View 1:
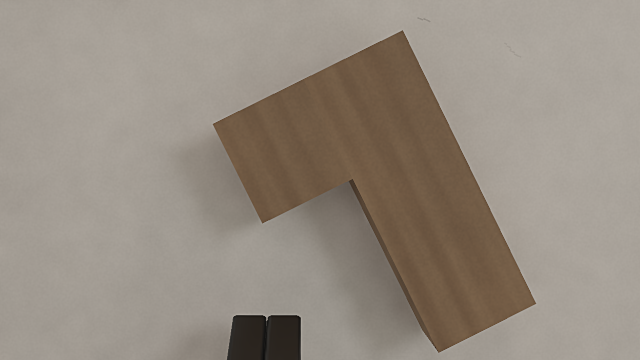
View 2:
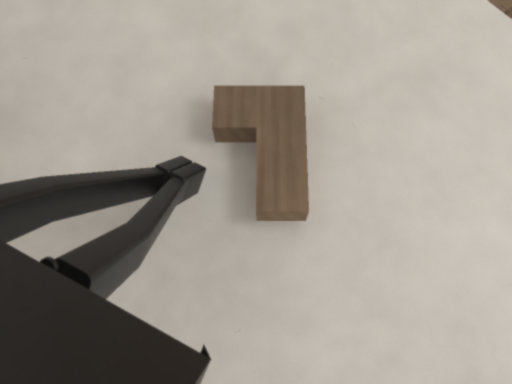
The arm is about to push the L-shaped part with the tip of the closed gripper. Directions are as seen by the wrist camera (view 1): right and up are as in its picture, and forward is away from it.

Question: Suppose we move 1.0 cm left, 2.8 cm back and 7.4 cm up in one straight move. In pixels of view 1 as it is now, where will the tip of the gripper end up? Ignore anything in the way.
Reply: (204, 10)

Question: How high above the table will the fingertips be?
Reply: 4.0 cm

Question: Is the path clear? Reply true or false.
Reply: true

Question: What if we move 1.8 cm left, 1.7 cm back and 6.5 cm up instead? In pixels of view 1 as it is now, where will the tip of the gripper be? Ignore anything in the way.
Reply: (180, 62)

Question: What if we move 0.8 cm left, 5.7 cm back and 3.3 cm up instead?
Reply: (174, 225)
